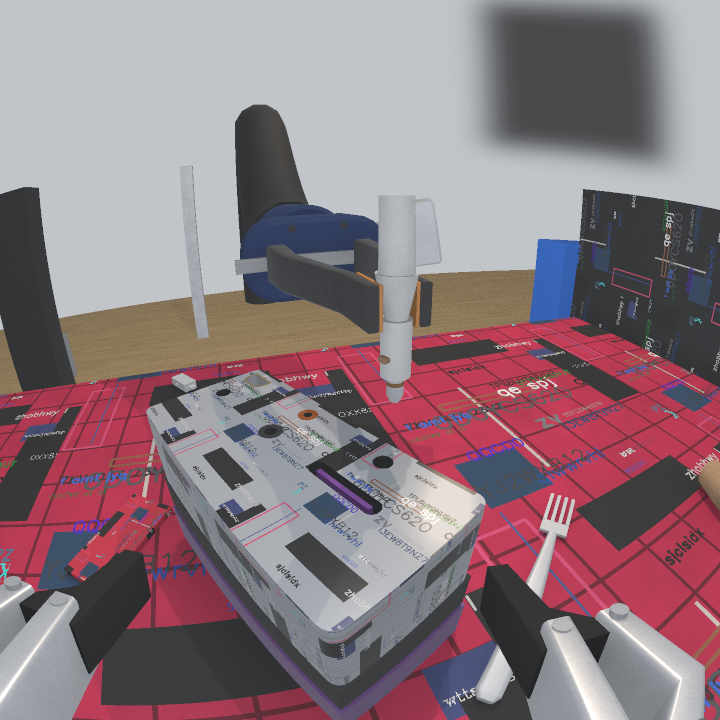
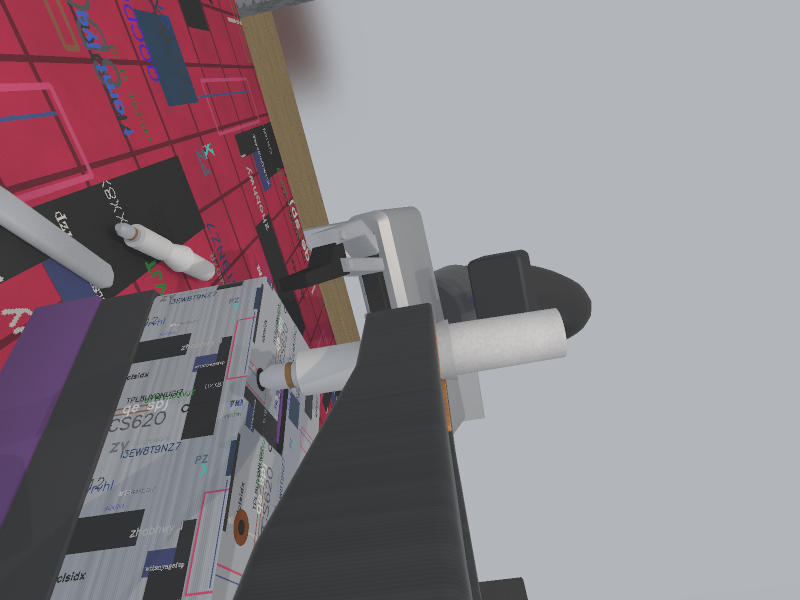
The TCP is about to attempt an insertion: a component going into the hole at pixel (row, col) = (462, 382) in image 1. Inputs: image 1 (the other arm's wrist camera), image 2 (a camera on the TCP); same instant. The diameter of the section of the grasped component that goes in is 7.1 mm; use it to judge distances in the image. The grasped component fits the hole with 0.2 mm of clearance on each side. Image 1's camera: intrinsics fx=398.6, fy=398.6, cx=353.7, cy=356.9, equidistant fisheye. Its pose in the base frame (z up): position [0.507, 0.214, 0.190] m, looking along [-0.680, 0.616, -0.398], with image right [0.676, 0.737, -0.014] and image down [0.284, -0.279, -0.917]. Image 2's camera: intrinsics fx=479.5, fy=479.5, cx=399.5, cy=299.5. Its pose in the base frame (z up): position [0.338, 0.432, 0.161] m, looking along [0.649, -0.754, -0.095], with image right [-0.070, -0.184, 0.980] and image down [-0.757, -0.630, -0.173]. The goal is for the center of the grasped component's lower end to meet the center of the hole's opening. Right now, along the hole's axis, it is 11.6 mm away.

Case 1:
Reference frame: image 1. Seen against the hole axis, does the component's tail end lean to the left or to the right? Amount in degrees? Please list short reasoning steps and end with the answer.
Tip at (394, 400)
50 mm back along its center line: (396, 283)
If it were straight, that would be at (397, 283)
The difference has a component of 0.9 px to the left
At about 2.68 px/mm, that's 0.9 / 2.68 = 0.3 mm
Its tail end leans asin(0.3 / 50) = 0° that way
Final answer: 0 degrees
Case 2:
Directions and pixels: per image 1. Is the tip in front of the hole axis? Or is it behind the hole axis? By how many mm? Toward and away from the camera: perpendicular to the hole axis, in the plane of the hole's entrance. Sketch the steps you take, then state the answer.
Image 1: tip at (394, 400), hole at (382, 462)
Image 2: tip at (262, 379), hole at (261, 379)
Let g be the gap along the axis, d the offset away from image 1's camera, and s the offset to the right in image 1
s ≈ 3.7 mm
In image 1 it looks 25.8 mm out along the axis: 0.78 g + 0.62 d - 0.01 s = 25.8
In image 2 it looks 0.2 mm out along the axis: 0.92 g - 0.38 d - 0.05 s = 0.2
Solving: g = 11.6 mm, d = 27.1 mm
Final answer: 27.1 mm behind
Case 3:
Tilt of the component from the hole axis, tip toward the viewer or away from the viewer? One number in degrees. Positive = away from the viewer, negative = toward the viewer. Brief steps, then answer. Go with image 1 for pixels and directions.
If it were straight, the component would be seen about 60° from end-on
It's seen about 60° from end-on
Its tail end leans 60 - 60 = 0°
Final answer: 0
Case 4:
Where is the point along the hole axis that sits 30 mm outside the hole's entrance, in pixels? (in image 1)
(384, 392)
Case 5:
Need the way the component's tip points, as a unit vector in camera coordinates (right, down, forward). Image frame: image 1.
[0.02, 0.92, 0.40]
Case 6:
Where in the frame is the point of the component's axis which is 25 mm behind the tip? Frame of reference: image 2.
(348, 365)
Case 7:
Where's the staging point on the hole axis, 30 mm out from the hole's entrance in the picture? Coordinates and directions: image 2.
(347, 365)
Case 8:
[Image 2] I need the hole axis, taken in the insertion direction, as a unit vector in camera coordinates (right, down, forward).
[-0.98, 0.17, 0.10]
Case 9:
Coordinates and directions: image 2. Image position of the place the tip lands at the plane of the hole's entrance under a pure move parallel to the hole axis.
(223, 385)
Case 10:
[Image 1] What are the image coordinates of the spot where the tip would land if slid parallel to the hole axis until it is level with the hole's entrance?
(393, 423)
